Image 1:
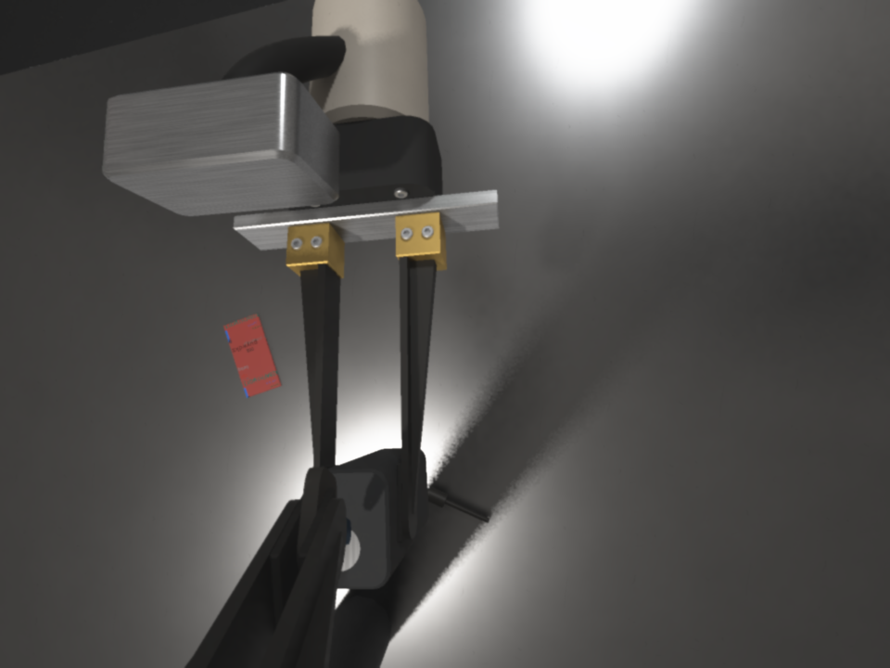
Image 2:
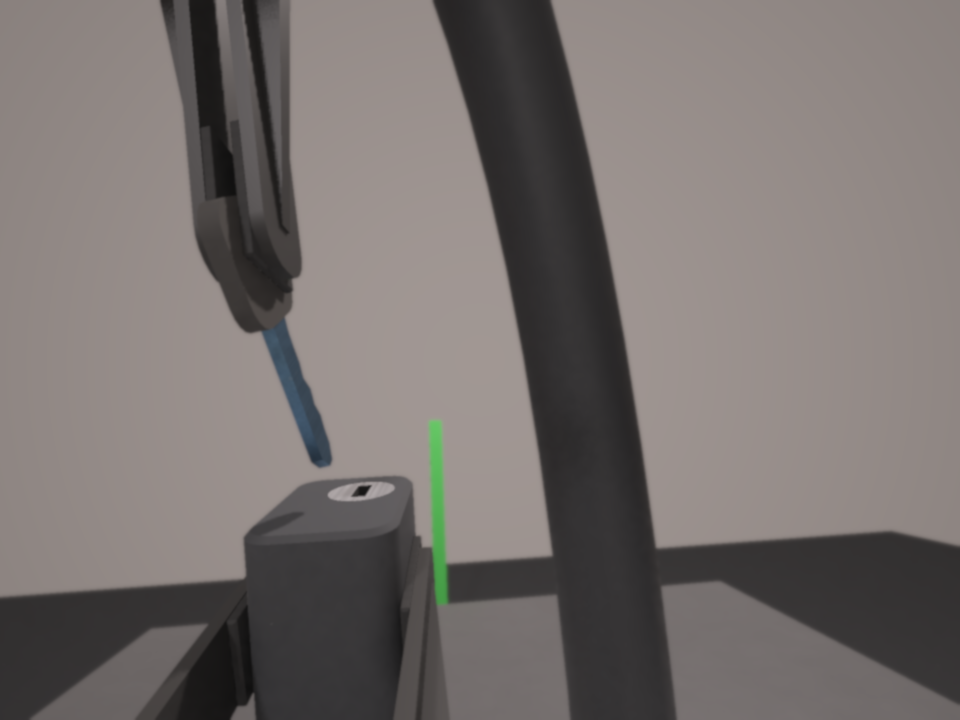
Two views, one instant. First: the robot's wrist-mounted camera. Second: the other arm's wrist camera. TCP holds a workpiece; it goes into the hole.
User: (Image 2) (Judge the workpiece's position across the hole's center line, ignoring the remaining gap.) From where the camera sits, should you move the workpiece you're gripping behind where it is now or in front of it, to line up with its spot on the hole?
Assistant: Behind

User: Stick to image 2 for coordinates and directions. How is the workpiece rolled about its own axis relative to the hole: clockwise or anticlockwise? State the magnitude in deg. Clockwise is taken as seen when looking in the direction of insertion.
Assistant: 0°

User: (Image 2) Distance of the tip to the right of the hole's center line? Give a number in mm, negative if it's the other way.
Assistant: -6.5

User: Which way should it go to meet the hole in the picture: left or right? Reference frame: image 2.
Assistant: Right

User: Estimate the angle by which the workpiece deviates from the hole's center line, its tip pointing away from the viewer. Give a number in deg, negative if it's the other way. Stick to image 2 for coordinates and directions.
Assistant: +17

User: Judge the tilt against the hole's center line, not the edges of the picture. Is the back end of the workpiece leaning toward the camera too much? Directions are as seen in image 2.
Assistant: Yes

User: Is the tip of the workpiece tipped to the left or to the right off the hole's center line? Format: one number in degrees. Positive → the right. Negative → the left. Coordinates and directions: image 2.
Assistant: +14

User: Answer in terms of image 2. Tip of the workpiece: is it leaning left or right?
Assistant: Right.

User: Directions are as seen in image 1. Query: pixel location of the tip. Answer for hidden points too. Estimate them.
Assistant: [347, 535]

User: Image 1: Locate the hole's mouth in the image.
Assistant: [339, 548]

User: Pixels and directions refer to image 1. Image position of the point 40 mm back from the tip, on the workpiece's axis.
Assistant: [318, 519]

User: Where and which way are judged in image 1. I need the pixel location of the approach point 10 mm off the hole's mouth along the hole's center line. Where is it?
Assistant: [327, 559]

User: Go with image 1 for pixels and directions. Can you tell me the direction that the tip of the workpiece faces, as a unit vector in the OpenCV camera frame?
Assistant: [-0.03, 0.46, 0.89]

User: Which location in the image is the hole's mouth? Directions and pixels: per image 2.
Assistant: [361, 491]

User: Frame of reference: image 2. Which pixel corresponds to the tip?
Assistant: [325, 464]

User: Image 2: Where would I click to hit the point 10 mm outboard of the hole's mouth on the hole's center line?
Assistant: [358, 442]

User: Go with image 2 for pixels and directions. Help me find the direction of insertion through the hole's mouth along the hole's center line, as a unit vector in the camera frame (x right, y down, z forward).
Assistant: [0.05, 1.00, 0.03]

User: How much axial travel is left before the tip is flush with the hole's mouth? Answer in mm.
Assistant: 7.3 mm

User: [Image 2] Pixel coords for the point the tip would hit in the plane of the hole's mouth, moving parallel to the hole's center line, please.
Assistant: [328, 501]

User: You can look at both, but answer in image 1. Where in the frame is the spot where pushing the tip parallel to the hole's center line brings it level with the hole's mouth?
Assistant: [355, 528]
